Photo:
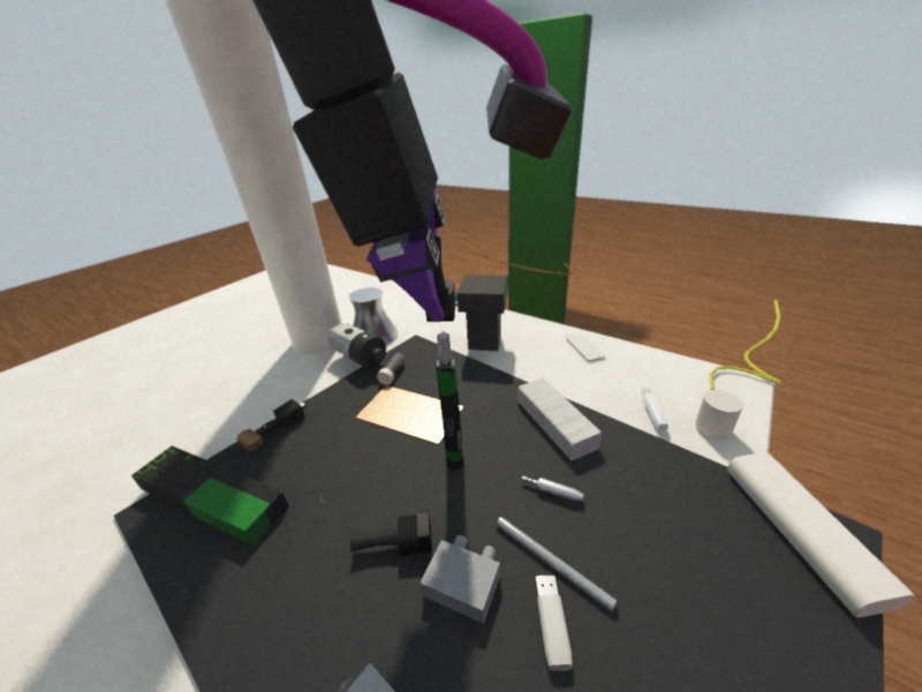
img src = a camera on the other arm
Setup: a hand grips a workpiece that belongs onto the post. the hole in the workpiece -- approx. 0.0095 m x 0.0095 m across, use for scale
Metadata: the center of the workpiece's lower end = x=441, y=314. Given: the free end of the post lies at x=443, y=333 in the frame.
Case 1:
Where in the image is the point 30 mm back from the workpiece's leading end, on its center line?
x=437, y=275
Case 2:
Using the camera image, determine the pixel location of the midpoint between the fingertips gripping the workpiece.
x=440, y=305
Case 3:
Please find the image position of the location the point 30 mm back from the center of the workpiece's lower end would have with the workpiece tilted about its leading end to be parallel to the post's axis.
x=437, y=272
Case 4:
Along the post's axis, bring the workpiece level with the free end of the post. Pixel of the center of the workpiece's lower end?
x=442, y=326
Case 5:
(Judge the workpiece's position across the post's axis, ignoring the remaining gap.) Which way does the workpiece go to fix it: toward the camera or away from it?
Toward the camera, 10.0 mm.
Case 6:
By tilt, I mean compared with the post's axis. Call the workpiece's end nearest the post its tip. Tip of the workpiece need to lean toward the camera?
Yes
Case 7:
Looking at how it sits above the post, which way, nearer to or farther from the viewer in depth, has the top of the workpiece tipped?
Toward the viewer
